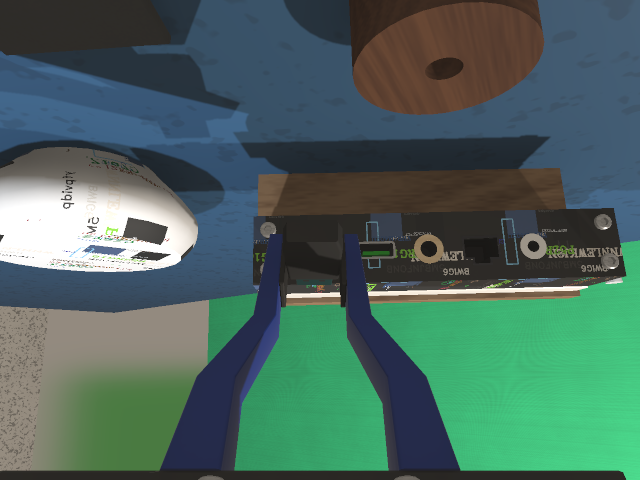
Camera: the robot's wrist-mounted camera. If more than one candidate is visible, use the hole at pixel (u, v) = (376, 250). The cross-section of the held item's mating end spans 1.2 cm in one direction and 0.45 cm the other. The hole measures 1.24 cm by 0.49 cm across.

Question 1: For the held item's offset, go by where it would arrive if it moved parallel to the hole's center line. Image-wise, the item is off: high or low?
Low
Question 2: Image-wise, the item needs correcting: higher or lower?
Higher
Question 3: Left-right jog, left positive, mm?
-22 mm
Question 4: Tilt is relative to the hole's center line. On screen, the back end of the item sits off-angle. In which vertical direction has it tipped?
Up
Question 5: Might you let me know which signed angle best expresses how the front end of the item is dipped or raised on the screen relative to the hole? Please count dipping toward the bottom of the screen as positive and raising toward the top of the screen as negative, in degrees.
+6°
